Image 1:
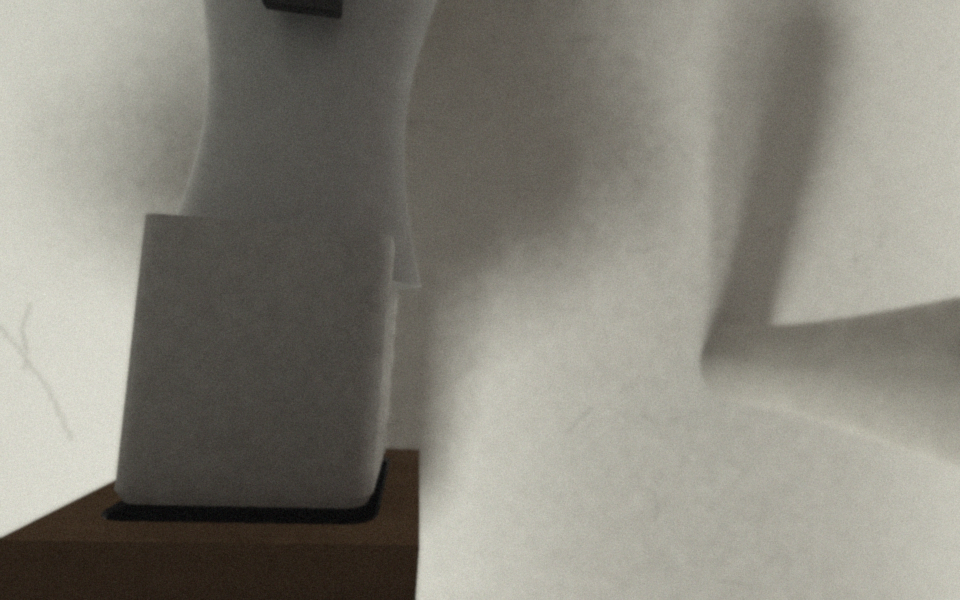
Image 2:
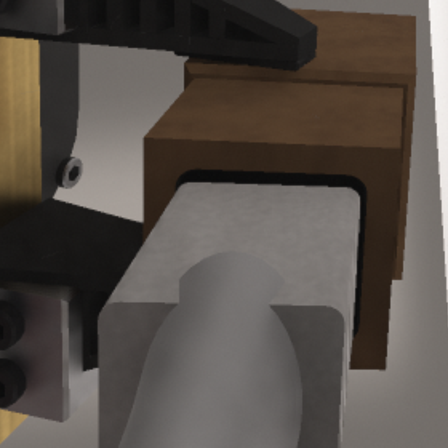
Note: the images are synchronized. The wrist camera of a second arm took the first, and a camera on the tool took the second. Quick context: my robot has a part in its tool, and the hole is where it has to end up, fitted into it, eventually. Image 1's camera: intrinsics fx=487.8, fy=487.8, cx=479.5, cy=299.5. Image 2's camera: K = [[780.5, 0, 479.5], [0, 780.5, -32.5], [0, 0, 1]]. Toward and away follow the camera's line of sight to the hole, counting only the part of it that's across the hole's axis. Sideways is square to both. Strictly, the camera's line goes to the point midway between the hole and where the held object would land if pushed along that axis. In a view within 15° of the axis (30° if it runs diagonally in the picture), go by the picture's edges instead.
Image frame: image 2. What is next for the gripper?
It's lined up and straight, so push it straight in.
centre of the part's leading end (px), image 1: [277, 471]
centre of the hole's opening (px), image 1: [276, 480]
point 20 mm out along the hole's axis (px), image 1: [296, 249]
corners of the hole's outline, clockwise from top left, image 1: [94, 519], [210, 450], [388, 456], [372, 523]
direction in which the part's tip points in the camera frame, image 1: [-0.06, 1.00, -0.07]
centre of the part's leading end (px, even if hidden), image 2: [268, 262]
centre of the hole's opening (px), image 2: [269, 258]
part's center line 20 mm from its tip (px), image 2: [220, 412]
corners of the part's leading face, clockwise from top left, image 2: [183, 181], [357, 187], [348, 339], [180, 336]
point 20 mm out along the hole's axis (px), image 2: [221, 405]
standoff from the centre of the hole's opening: 1 mm
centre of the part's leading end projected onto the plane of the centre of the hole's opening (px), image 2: [269, 259]
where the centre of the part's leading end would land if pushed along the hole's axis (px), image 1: [276, 480]
